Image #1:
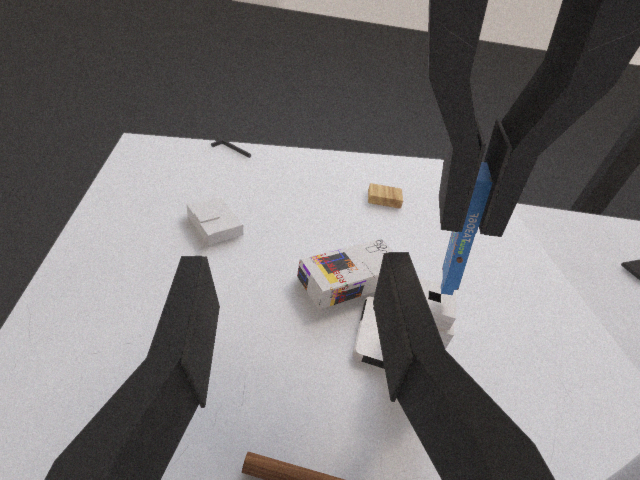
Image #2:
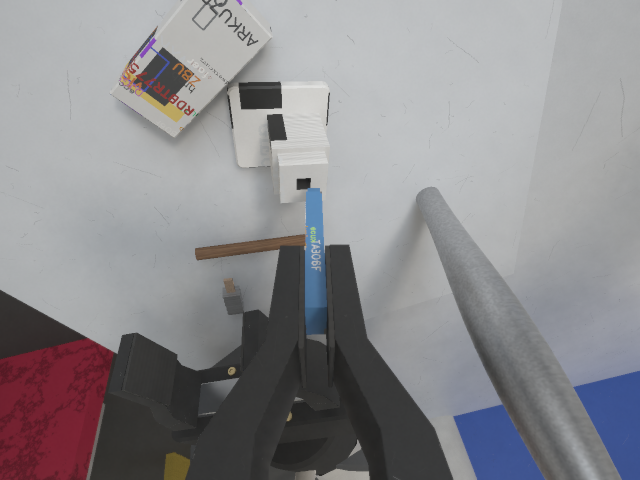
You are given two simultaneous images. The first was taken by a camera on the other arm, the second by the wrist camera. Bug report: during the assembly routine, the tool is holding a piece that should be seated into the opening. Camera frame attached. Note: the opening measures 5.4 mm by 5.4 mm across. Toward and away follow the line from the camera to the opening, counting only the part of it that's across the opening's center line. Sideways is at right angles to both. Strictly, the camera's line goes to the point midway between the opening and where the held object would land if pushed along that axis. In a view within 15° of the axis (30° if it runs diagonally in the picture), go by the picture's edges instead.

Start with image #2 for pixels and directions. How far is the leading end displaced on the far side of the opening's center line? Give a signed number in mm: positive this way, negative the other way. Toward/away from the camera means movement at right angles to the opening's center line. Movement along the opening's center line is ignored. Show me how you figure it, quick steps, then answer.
Image #2: leading end at (313, 192), opening at (303, 184)
Image #1: leading end at (446, 290), opening at (434, 296)
Let g be the gap along the axis, d the offset away from image #2's camera, and s the offset to the right in image #2
s ≈ 3.1 mm
In image #2 it looks 4.0 mm out along the axis: 0.64 g + 0.77 d - 0.01 s = 4.0
In image #1 it looks 4.4 mm out along the axis: 0.75 g - 0.59 d + 0.31 s = 4.4
Solving: g = 5.3 mm, d = 0.9 mm
Answer: 0.9
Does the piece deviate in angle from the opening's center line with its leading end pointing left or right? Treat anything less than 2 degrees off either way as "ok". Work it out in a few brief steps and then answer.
Leading end at (313, 192)
50 mm back along its center line: (315, 302)
If it were straight, that would be at (340, 302)
The difference has a component of 23.9 px left
At about 3.43 px/mm, that's 23.9 / 3.43 = 7.0 mm
Its tail end leans asin(7.0 / 50) = 8° that way, so its leading end points right
Answer: Right
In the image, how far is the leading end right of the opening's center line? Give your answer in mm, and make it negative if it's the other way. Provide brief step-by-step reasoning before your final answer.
Leading end at (313, 192), opening at (303, 184)
Gap along the axis ≈ 5.3 mm
Pushed straight in, it lands at (311, 184)
Its miss has a component of 7.9 px right
Scale that way ≈ 2.56 px/mm
Offset = 7.9 / 2.56 = 3.1 mm
Answer: 3.1
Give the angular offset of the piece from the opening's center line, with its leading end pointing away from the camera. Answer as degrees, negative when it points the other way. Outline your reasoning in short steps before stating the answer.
If it were straight, the piece would be seen about 41° from end-on
It's seen about 39° from end-on
Its tail end leans 41 - 39 = 2° toward the camera, so its leading end points away from the camera
Answer: 2
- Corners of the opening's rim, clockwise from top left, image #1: (428, 290), (441, 294), (440, 302), (428, 299)
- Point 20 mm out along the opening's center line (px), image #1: (451, 263)
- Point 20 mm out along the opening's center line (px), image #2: (311, 219)
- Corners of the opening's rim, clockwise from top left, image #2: (296, 178), (310, 178), (310, 188), (296, 189)
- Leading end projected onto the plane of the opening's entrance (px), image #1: (442, 299)
